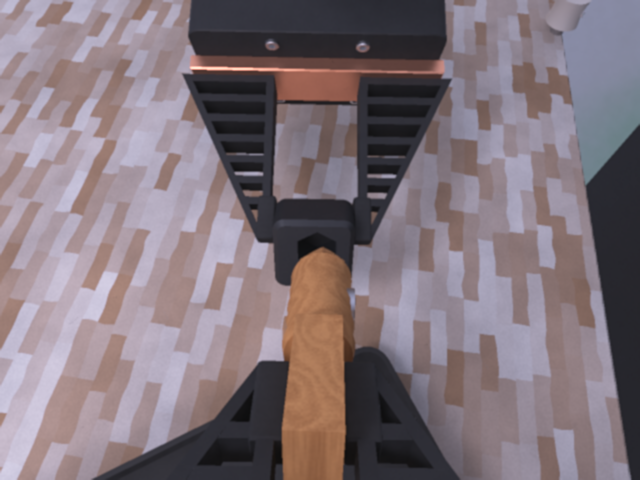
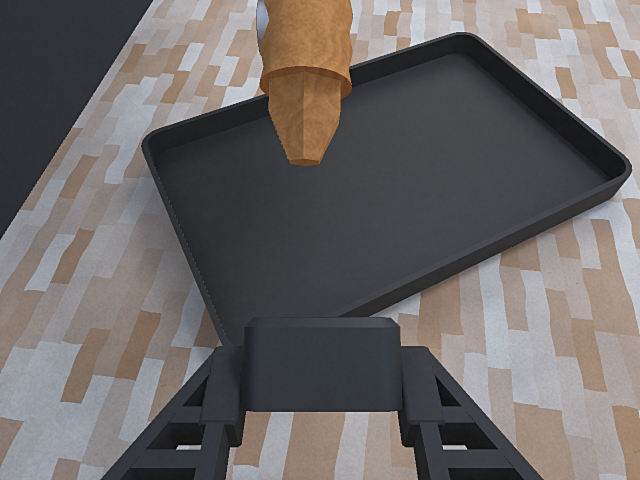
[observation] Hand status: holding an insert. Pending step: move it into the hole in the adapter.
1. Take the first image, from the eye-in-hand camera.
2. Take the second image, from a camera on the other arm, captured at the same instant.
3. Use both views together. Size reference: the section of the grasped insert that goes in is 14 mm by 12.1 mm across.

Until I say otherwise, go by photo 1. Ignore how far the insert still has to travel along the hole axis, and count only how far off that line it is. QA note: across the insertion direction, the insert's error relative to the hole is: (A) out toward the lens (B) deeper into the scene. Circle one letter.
A
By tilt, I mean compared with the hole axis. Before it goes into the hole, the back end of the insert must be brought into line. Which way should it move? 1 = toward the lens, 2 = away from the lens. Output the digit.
2
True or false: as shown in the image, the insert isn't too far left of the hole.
True
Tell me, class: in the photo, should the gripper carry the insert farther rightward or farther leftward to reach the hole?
It should carry it farther leftward.
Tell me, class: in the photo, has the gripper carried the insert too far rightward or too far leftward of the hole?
It has carried it too far rightward.
